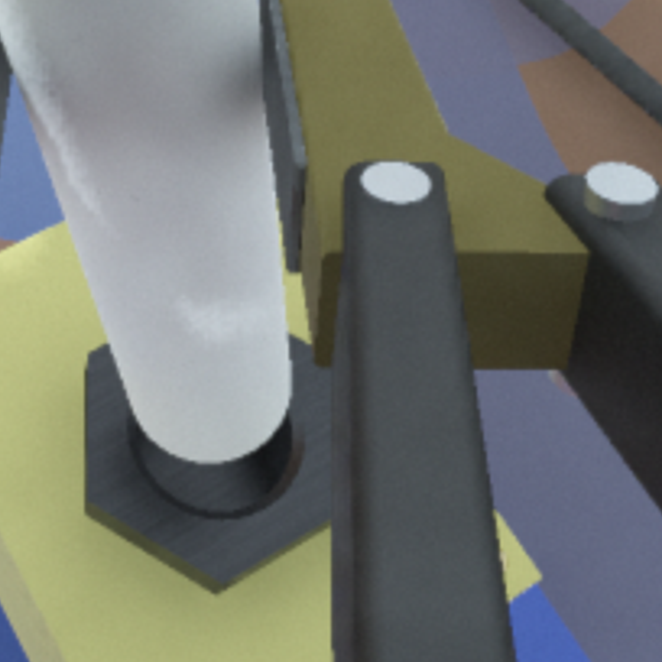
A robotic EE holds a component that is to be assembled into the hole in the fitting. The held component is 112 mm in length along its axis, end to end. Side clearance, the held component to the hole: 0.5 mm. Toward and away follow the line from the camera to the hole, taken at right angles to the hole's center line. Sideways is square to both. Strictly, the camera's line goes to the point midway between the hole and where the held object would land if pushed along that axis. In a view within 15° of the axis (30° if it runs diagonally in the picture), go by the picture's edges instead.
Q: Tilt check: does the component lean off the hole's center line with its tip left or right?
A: right
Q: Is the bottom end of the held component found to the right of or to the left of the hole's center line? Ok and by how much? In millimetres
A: left, 3 mm
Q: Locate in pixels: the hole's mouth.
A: (216, 427)
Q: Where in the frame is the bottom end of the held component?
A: (209, 381)
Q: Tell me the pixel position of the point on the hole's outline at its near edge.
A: (187, 500)
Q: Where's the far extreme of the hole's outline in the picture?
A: (243, 358)
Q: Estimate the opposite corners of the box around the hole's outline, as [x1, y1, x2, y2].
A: [138, 352, 294, 507]
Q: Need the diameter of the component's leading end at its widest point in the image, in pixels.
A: 162 px
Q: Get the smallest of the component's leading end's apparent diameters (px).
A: 157 px
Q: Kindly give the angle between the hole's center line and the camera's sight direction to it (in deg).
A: 20°
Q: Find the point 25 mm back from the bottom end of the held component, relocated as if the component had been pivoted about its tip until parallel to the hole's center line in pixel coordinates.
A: (236, 310)
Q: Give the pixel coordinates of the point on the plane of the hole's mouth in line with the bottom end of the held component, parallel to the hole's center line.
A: (192, 423)
